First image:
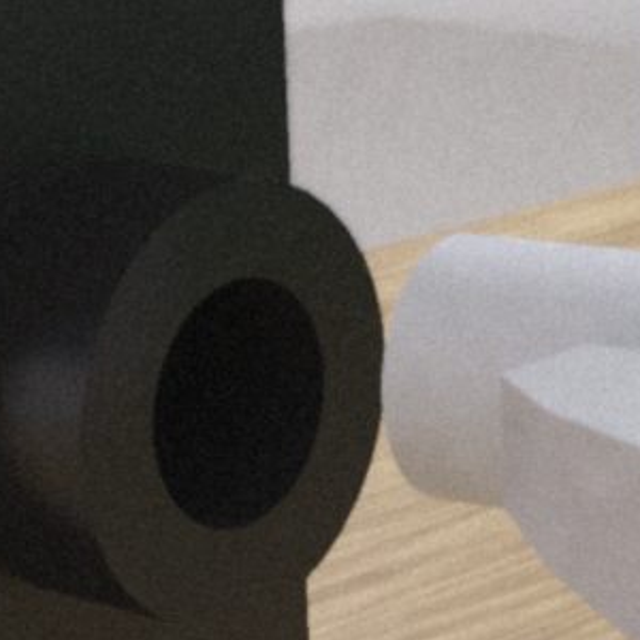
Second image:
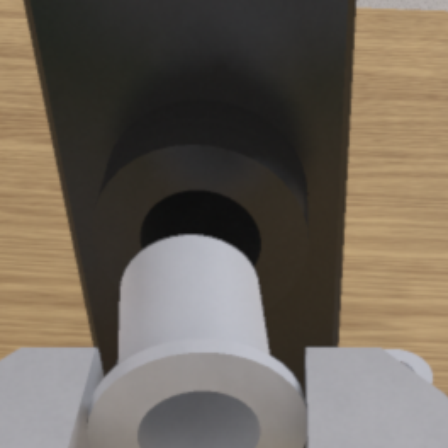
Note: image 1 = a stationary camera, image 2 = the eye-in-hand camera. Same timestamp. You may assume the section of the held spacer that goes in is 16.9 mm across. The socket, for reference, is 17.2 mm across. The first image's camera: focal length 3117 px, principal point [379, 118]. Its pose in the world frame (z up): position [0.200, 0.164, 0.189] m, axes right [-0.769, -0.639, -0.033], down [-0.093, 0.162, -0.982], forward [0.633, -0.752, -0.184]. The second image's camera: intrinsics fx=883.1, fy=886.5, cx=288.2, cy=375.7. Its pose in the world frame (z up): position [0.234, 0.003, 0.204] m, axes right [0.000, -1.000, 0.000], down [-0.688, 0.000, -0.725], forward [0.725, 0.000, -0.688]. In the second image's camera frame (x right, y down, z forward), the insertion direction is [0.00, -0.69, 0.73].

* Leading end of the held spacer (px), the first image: [453, 365]
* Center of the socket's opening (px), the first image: [241, 403]
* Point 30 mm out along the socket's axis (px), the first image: [605, 477]
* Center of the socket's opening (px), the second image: [200, 242]
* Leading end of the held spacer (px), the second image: [190, 293]
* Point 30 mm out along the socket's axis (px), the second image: [182, 391]
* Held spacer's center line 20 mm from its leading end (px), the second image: [197, 409]
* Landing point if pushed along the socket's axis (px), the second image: [200, 211]
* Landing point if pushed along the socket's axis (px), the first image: [241, 327]

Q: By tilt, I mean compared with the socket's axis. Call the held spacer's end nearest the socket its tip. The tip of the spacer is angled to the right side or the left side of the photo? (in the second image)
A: It is angled to the left side.

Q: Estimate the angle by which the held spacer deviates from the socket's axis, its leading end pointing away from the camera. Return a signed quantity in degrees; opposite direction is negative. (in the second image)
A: 1

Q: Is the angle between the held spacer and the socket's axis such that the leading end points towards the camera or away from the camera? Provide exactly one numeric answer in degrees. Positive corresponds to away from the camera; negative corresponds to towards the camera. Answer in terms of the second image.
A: 1

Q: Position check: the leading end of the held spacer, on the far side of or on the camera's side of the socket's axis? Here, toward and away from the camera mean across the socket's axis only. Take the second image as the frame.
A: Camera's side

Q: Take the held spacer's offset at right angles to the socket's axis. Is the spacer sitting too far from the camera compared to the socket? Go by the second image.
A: No

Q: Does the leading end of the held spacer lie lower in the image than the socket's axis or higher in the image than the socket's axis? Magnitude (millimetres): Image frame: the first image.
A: Higher, 5 mm

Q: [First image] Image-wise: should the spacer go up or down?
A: Down

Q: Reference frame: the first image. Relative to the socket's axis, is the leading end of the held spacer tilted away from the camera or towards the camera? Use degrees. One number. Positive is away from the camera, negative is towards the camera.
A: -6

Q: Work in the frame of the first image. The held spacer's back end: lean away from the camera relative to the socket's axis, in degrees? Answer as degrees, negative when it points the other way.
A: 6

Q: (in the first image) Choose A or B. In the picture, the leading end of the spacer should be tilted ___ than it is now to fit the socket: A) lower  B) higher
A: B
